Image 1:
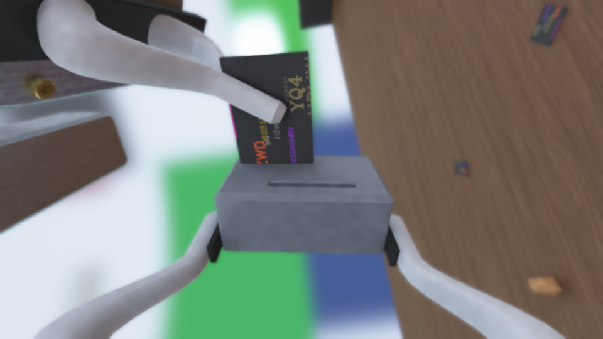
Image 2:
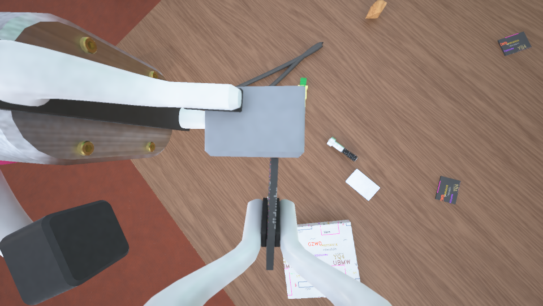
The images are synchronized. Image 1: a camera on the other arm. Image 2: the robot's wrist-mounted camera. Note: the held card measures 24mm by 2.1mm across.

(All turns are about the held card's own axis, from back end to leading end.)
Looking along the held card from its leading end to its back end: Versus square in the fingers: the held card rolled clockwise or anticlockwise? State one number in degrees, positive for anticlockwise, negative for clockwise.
1.7
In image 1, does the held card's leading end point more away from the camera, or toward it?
Away
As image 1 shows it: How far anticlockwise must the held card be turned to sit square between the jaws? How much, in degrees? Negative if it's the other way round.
1.7
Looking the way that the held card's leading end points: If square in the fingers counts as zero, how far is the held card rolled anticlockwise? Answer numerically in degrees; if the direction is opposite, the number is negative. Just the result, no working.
-1.7
